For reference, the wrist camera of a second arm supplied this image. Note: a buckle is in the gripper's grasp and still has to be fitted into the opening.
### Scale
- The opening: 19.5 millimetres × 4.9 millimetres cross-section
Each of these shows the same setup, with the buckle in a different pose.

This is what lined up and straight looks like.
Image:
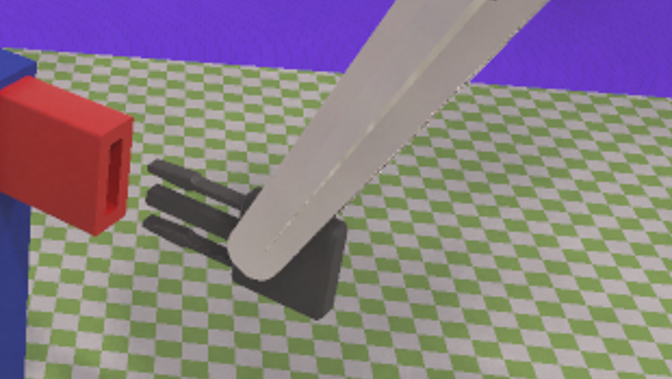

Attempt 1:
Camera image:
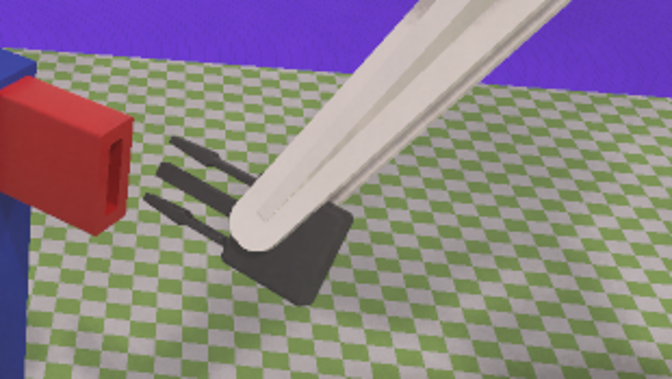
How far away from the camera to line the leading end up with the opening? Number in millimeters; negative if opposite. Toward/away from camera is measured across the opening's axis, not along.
-9.2
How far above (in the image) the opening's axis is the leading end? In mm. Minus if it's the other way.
6.2
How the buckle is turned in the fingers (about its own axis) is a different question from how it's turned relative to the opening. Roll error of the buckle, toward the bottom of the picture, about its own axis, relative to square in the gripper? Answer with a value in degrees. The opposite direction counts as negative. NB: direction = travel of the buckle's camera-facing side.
0.1
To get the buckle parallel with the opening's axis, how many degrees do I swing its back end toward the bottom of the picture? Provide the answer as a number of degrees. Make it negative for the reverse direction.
-5.9
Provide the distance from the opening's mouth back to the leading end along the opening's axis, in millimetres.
5.5 mm

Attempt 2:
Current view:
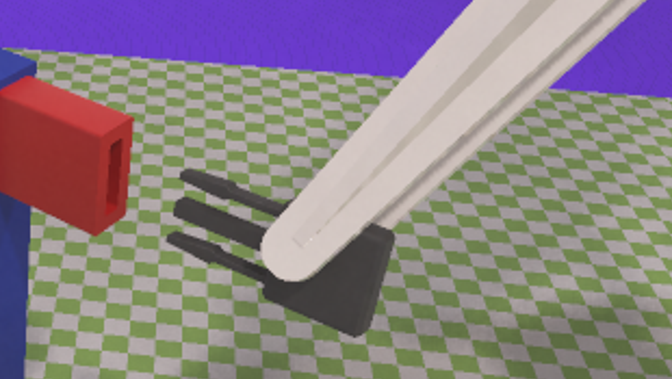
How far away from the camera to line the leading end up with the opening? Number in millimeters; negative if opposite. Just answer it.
6.5
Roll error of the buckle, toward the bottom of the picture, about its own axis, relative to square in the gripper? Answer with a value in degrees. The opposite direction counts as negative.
21.3
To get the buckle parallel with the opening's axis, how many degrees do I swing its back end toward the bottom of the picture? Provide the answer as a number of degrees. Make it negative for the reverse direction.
1.4
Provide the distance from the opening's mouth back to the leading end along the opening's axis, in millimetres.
20.3 mm

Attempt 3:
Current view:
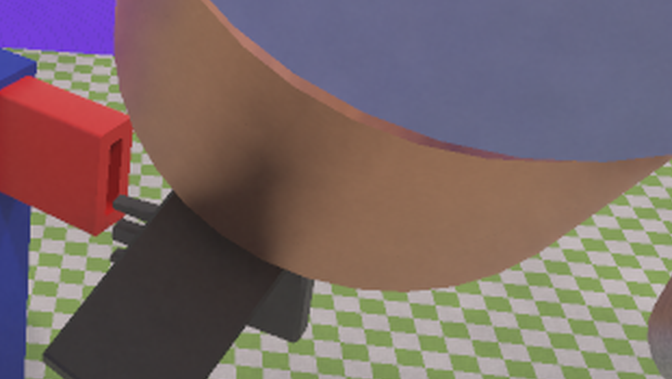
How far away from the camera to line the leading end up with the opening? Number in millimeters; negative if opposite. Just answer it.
1.2
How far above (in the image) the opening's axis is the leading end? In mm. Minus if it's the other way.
-10.4
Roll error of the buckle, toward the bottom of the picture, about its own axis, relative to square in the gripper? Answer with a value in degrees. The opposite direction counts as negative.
-29.3
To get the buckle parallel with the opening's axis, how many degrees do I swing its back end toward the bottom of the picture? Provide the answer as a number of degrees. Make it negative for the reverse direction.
4.8
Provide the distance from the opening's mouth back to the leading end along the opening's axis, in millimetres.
6.3 mm
